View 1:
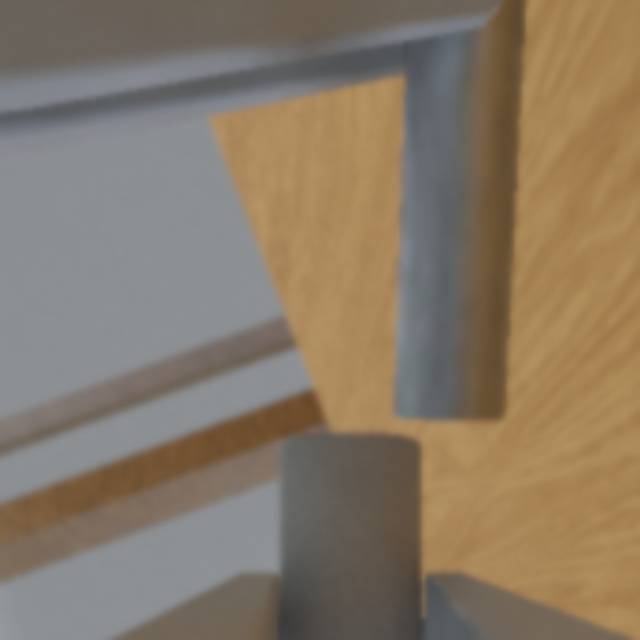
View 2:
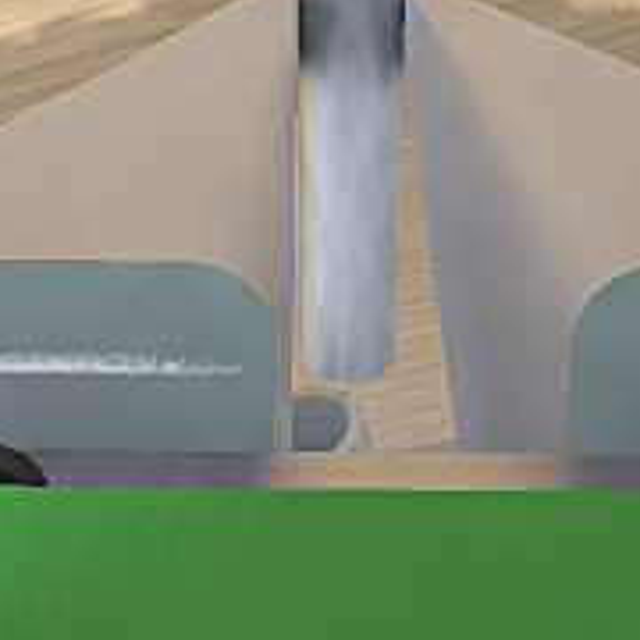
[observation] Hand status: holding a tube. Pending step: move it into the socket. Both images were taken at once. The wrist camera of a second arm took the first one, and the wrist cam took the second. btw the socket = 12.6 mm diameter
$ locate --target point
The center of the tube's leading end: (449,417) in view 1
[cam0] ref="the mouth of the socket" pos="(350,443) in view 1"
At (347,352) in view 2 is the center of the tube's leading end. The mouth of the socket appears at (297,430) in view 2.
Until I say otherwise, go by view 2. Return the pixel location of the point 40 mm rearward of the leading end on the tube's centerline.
(351,52)
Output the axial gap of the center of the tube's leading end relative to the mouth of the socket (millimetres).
1.7 mm
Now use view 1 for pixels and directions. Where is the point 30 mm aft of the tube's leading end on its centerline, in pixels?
(461,129)
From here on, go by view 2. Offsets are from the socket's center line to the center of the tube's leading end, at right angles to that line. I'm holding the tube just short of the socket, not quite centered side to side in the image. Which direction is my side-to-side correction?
Leftward.
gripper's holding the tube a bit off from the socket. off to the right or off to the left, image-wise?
to the right
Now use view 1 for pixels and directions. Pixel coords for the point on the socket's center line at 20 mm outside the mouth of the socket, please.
(350,272)
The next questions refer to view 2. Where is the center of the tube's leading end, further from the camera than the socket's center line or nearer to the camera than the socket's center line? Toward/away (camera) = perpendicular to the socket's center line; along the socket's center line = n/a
Further
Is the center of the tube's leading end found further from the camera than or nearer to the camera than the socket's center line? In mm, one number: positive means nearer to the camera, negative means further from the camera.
-9.2
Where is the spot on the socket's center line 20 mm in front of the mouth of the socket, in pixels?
(251,287)
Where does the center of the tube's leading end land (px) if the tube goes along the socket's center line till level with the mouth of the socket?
(351,363)
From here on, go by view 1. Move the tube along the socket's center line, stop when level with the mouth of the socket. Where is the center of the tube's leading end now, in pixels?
(449,432)
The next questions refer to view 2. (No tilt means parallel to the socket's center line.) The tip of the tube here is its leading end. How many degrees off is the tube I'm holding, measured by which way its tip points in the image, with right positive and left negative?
-15°
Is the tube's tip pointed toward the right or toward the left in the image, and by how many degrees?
Toward the left, 15°
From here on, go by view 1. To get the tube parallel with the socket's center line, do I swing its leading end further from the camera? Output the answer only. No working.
No
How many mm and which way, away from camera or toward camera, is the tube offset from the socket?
6.1 mm toward the camera.
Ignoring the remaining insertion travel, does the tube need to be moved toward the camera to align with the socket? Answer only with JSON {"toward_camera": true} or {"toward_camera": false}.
{"toward_camera": false}
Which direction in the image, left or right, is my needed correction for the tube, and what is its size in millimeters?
Left, 11.0 mm
